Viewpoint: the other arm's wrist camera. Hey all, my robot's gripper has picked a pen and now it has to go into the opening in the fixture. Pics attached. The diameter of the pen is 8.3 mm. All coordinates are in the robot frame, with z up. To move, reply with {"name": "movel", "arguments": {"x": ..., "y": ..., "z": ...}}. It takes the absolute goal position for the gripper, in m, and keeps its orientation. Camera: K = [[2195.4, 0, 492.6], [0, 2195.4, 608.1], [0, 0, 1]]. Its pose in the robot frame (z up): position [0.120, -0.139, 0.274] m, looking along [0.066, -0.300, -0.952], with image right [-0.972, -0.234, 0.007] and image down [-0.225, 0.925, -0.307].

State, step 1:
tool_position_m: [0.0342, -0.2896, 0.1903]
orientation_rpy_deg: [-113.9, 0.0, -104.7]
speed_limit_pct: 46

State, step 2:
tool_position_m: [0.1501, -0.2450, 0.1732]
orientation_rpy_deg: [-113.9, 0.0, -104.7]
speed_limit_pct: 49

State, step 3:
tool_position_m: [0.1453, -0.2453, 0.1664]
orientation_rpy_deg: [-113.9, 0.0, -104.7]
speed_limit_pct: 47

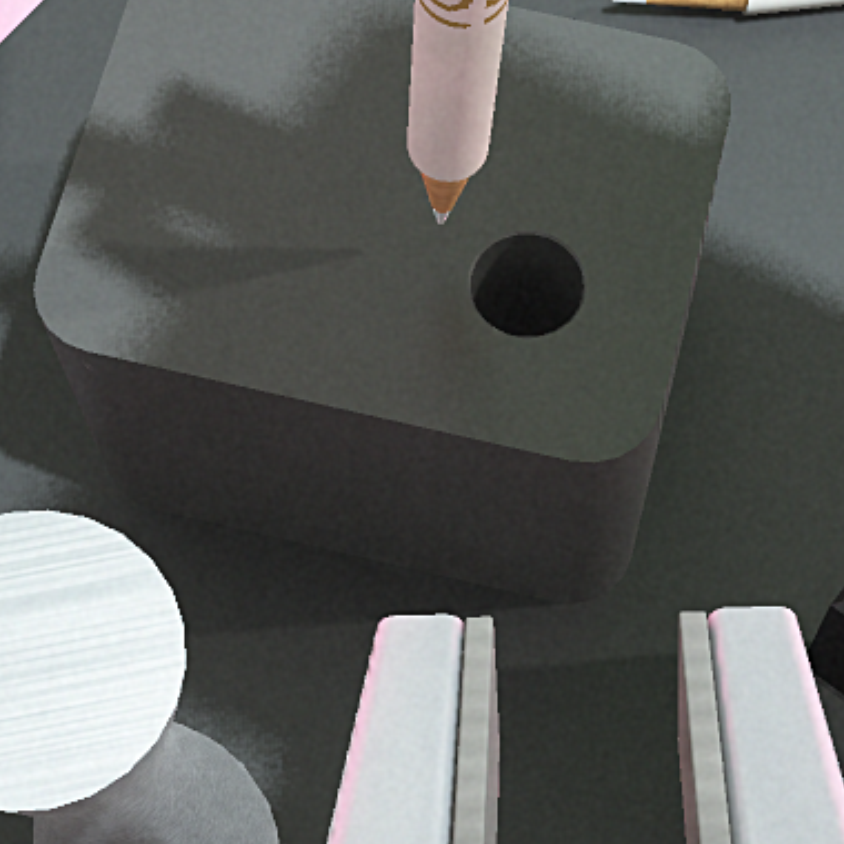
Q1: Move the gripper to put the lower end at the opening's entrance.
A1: {"name": "movel", "arguments": {"x": 0.1348, "y": -0.2431, "z": 0.1600}}
